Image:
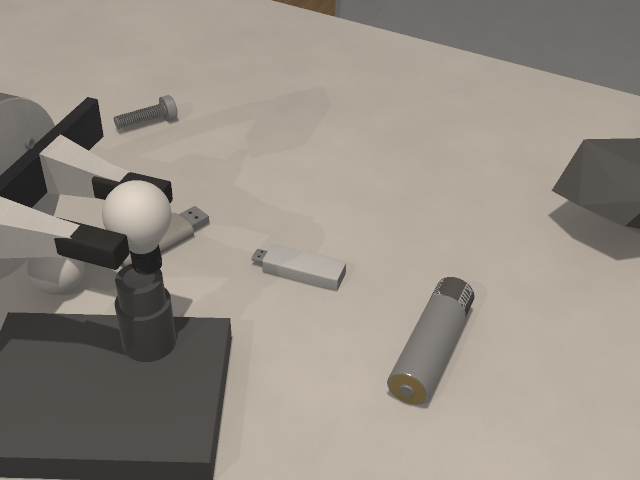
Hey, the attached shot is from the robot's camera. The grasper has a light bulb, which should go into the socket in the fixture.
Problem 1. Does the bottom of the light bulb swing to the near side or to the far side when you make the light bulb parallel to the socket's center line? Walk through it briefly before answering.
Bottom at (147, 265)
30 mm back along its center line: (135, 208)
If it were straight, that would be at (138, 206)
The difference has a component of 1.4 px to the near side
At about 1.61 px/mm, that's 1.4 / 1.61 = 0.9 mm
Its top leans asin(0.9 / 30) = 2° that way, so its bottom points to the far side
Answer: Near side
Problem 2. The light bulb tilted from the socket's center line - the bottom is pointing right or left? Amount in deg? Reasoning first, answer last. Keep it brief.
Bottom at (147, 265)
30 mm back along its center line: (135, 208)
If it were straight, that would be at (138, 206)
The difference has a component of 3.2 px left
At about 2.69 px/mm, that's 3.2 / 2.69 = 1.2 mm
Its top leans asin(1.2 / 30) = 2° that way, so its bottom points right
Answer: 2° right
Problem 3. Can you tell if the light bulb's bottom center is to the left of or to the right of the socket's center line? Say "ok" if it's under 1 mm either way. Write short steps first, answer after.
Bottom at (147, 265), socket at (138, 277)
Gap along the axis ≈ 1.4 mm
Pushed straight in, it lands at (148, 267)
Its miss has a component of 10.9 px right
Scale that way ≈ 2.55 px/mm
Offset = 10.9 / 2.55 = 4.3 mm
Answer: Right
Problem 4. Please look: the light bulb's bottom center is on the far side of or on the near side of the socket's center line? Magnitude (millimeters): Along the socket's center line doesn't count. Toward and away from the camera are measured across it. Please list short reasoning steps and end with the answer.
Bottom at (147, 265), socket at (138, 277)
Gap along the axis ≈ 1.4 mm
Pushed straight in, it lands at (148, 267)
Its miss has a component of 8.1 px to the far side
Scale that way ≈ 1.66 px/mm
Offset = 8.1 / 1.66 = 4.9 mm
Answer: 4.9 mm to the far side
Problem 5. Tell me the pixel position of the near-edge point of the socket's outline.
(140, 288)
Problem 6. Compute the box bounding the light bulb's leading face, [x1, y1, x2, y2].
[133, 255, 162, 275]
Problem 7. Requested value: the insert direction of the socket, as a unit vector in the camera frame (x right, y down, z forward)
[-0.02, 0.76, 0.65]
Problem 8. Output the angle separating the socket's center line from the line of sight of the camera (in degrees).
48
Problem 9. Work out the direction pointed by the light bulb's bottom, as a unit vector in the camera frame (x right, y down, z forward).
[0.01, 0.74, 0.68]
